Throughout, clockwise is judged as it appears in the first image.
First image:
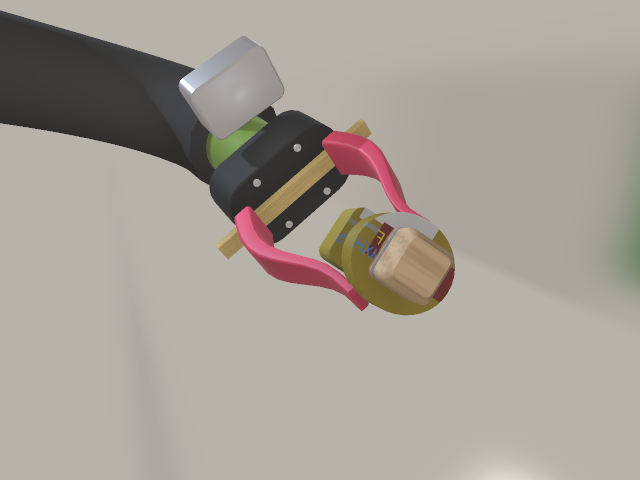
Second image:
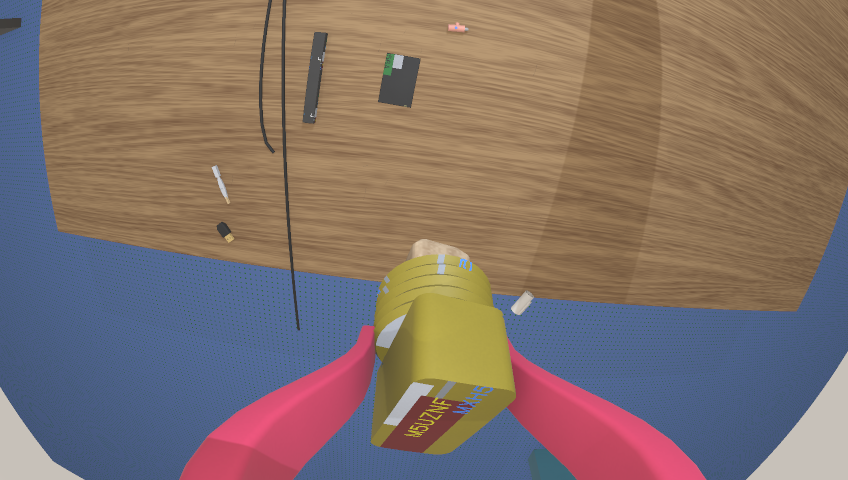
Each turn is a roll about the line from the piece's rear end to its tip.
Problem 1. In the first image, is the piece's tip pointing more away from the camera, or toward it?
Toward
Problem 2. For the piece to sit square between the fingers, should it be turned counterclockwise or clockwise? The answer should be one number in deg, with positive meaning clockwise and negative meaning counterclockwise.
16
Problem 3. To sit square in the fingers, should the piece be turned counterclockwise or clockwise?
Clockwise
